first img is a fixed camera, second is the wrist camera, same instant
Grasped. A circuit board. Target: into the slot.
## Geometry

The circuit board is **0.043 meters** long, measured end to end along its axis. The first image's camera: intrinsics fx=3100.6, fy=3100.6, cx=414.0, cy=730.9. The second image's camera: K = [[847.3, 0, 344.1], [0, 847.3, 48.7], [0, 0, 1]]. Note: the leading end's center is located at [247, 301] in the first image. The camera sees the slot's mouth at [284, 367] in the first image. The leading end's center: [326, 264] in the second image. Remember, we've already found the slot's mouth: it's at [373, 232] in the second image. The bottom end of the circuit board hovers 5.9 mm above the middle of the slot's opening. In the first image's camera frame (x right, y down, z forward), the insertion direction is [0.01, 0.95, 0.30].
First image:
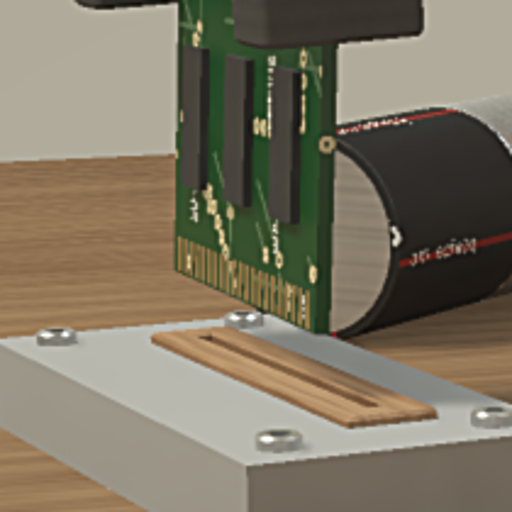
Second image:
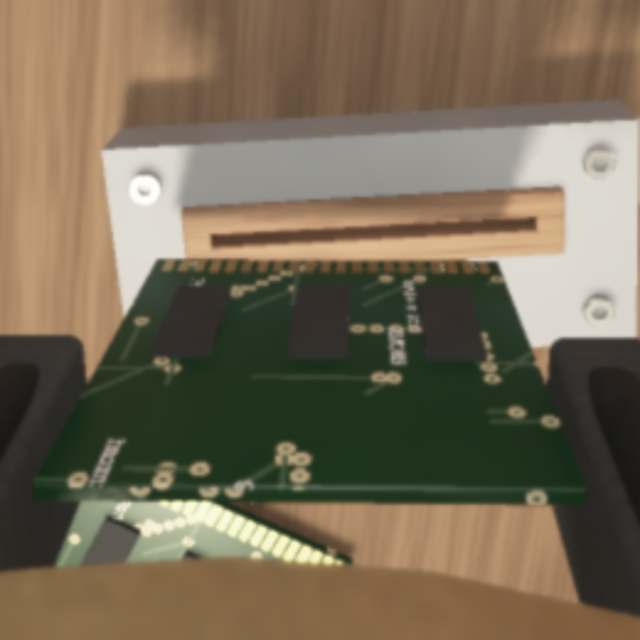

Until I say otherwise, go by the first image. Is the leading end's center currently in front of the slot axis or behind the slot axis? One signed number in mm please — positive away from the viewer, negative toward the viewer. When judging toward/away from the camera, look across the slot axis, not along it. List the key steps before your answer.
The first image: leading end at [247, 301], slot at [284, 367]
The second image: leading end at [326, 264], slot at [373, 232]
Let g be the gap along the axis, d the offset away from the first image's camera, and s the offset to the right in the first image
s ≈ -3.6 mm
In the first image it looks 6.8 mm out along the axis: 0.98 g + 0.18 d = 6.8
In the second image it looks -6.2 mm across the axis (right is positive): -0.93 d + 0.37 s = -6.2
Solving: g = 6.0 mm, d = 5.2 mm
Answer: 5.2
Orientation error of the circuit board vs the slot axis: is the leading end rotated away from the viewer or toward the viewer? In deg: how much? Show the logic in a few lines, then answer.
If it were straight, the circuit board would be seen about 81° from end-on
It's seen about 82° from end-on
Its tail end leans 82 - 81 = 1° away from the viewer, so its leading end points toward the viewer
Answer: 1° toward
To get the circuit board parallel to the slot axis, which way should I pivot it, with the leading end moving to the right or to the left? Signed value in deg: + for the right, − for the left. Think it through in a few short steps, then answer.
Leading end at [247, 301]
20 mm back along its center line: [251, 102]
If it were straight, that would be at [241, 102]
The difference has a component of 9.8 px to the right
At about 9.99 px/mm, that's 9.8 / 9.99 = 1.0 mm
Its tail end leans asin(1.0 / 20) = 3° that way, so its leading end points to the left
Answer: 3
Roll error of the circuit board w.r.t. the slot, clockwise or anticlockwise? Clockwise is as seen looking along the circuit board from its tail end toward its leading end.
Clockwise
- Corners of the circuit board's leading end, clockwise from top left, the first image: [175, 272], [189, 271], [329, 335], [313, 335]
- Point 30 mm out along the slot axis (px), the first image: [277, 65]
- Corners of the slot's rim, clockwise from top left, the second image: [210, 235], [537, 217], [537, 230], [212, 248]
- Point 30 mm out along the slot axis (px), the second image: [379, 361]
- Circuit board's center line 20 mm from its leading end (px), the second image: [320, 344]
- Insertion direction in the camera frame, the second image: [0.01, -0.23, 0.97]
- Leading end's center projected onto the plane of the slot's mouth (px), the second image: [328, 244]
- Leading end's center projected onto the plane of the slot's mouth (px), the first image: [249, 359]
